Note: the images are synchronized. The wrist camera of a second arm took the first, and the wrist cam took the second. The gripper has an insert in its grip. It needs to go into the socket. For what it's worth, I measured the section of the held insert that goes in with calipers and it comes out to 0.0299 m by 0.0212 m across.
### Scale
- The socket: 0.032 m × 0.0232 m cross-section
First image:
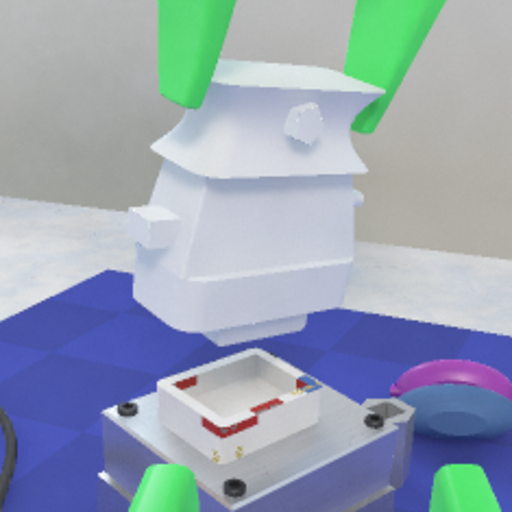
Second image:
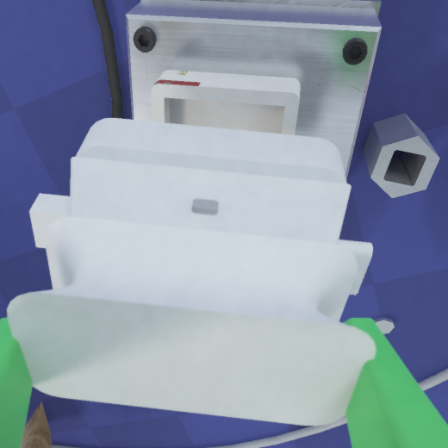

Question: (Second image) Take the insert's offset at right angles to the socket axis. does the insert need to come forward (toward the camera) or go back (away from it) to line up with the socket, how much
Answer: back, 2.0 mm

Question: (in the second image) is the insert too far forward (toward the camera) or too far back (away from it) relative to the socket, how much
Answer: too far forward, 2.0 mm

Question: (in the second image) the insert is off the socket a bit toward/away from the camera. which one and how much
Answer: toward, 2.0 mm

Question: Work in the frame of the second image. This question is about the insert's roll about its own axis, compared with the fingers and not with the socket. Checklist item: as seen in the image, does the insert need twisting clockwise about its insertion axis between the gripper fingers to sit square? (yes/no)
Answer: No

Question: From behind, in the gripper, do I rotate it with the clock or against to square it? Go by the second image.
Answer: against

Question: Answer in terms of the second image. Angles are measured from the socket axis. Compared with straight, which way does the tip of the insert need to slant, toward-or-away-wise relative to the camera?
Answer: Away from the camera

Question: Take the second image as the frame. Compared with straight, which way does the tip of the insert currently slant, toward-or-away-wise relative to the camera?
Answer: Toward the camera

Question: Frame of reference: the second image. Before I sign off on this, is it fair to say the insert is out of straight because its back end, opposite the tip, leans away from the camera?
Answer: Yes

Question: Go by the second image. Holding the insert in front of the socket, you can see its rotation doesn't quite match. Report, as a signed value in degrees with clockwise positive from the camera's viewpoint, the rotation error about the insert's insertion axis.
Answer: +3.1 degrees

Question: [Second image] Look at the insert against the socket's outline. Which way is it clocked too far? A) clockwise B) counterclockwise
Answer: A

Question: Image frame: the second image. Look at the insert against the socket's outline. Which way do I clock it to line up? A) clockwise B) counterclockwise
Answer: B

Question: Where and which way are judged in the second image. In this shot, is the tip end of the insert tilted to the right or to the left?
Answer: It's tilted to the left.

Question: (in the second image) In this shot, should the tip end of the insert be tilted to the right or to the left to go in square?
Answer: It should be tilted to the right.

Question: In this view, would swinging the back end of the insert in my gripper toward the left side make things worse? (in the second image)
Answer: No
